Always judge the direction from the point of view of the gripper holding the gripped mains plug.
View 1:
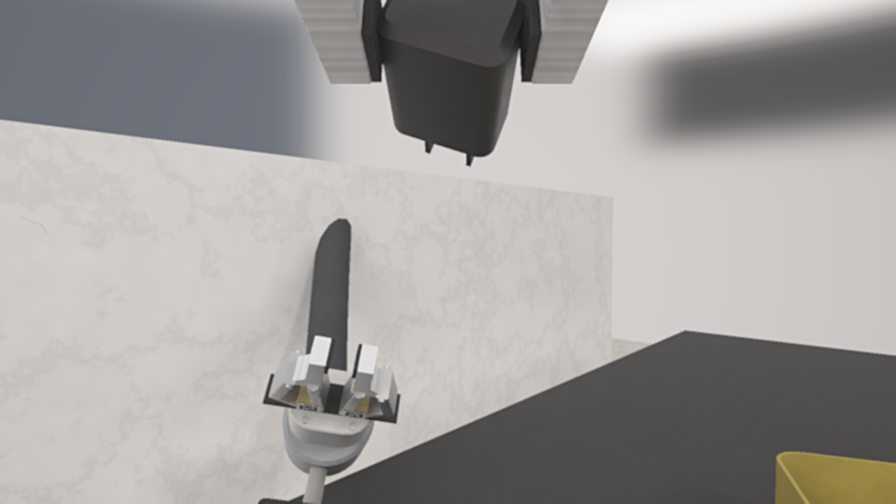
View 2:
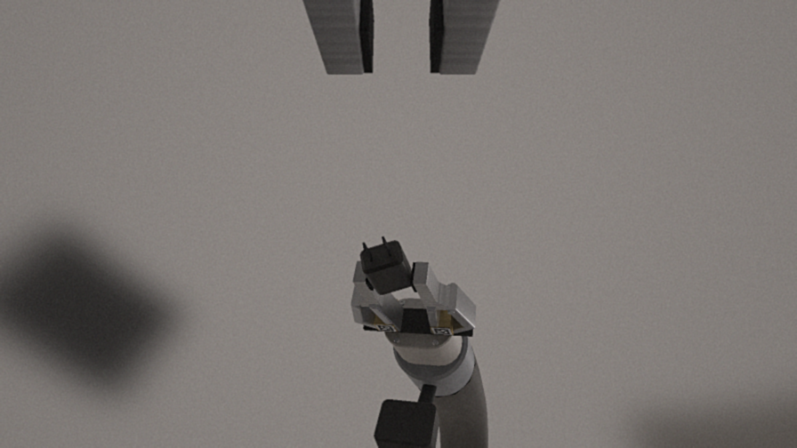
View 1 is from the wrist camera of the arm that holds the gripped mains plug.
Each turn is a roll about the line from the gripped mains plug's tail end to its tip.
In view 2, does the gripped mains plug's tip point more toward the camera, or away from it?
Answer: Toward
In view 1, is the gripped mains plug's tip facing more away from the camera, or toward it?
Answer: Away
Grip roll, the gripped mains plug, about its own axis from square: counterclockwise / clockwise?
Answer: Clockwise
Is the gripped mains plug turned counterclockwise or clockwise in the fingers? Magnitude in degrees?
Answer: 20 degrees clockwise
